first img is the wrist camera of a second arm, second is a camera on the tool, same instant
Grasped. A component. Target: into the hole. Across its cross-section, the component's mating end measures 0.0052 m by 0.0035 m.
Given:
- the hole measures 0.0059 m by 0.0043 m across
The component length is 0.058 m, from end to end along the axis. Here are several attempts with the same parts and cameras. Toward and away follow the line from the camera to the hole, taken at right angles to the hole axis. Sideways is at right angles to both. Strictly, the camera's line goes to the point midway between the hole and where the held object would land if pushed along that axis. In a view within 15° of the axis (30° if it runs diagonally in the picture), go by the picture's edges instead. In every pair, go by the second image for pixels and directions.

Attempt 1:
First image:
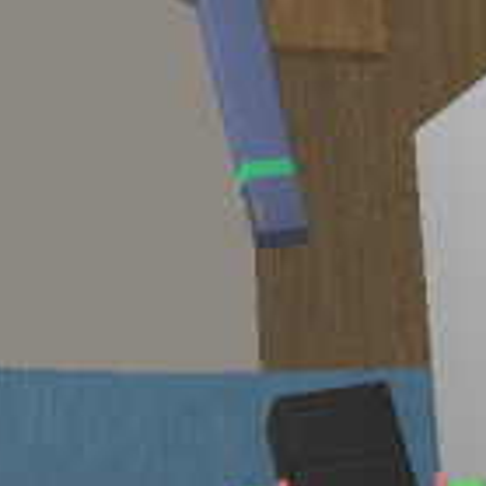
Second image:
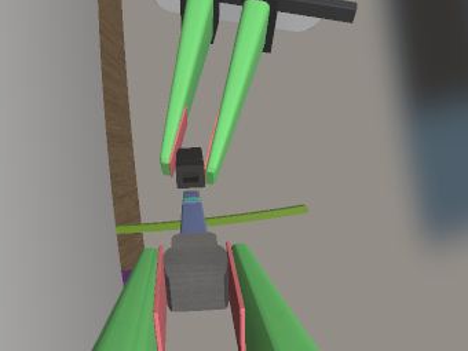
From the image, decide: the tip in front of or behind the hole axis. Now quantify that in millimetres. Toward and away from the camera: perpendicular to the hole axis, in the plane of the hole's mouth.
0 mm

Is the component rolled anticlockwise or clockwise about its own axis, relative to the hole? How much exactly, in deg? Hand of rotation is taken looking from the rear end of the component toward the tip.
0.0°

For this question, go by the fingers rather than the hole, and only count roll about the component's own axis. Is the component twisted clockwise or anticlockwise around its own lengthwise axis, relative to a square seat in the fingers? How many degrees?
0.0°
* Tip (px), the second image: [191, 195]

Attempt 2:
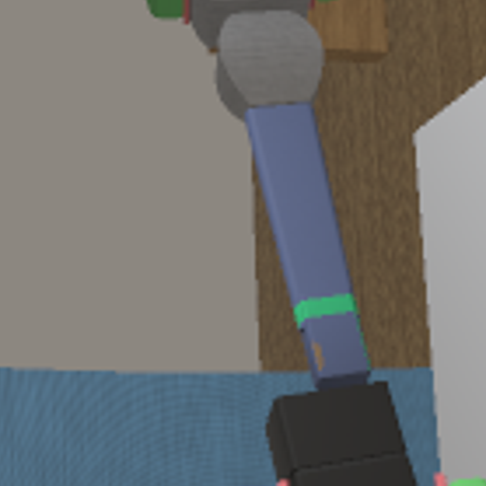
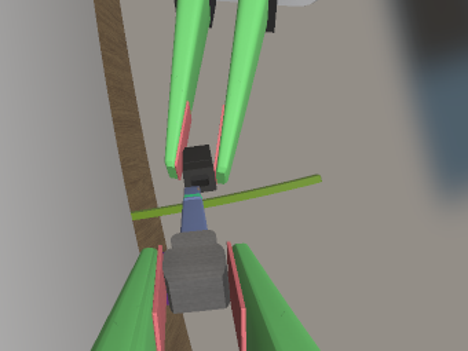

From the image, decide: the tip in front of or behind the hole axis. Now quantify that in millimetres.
Behind, 2 mm

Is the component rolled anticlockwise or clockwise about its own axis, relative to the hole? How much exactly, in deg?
Clockwise, 1.5°

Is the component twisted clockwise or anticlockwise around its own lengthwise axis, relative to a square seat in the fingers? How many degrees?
Anticlockwise, 3.8°
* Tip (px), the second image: [192, 191]

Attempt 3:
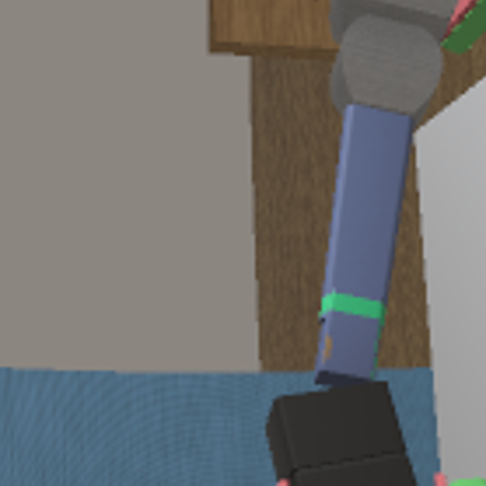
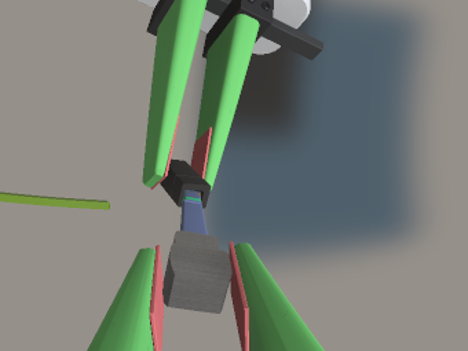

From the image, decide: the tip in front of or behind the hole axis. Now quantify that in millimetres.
In front, 2 mm

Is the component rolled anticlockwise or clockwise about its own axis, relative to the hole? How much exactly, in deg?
Anticlockwise, 2.0°

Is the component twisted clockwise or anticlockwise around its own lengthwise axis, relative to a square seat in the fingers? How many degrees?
Clockwise, 14.0°
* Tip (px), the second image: [191, 195]

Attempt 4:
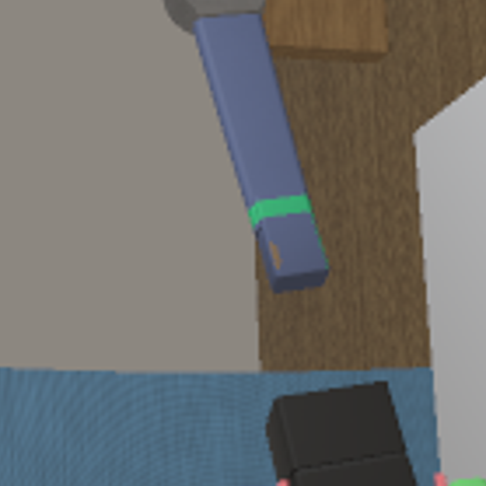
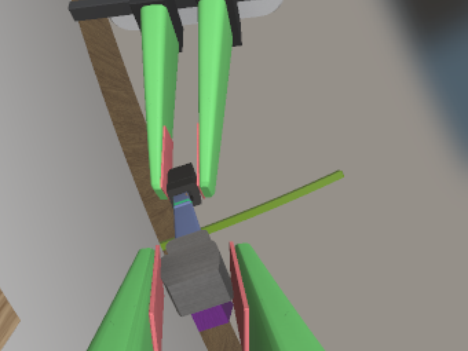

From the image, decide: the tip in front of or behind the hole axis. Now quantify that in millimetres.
In front, 4 mm

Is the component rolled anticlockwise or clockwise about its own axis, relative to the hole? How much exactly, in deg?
Anticlockwise, 0.8°

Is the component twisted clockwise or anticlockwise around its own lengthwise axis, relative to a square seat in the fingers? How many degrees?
Anticlockwise, 16.6°
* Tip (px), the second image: [181, 198]

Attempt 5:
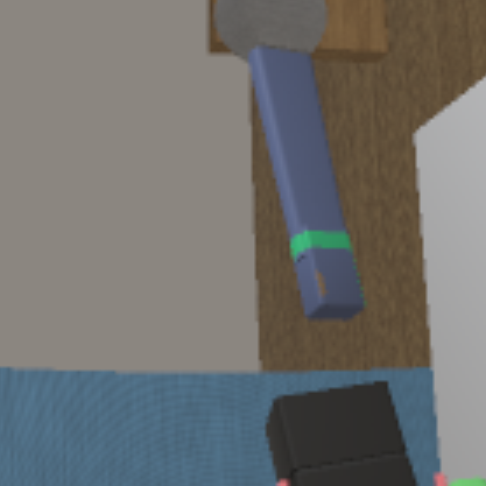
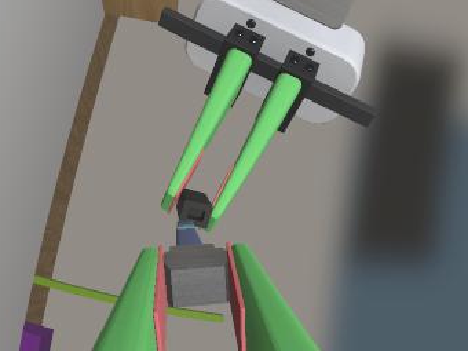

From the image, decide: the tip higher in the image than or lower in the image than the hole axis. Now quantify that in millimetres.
Lower, 1 mm

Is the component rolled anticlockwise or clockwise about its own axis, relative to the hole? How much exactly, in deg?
Anticlockwise, 19.3°

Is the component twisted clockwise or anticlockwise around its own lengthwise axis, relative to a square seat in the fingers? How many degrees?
Anticlockwise, 0.4°
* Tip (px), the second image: [185, 225]
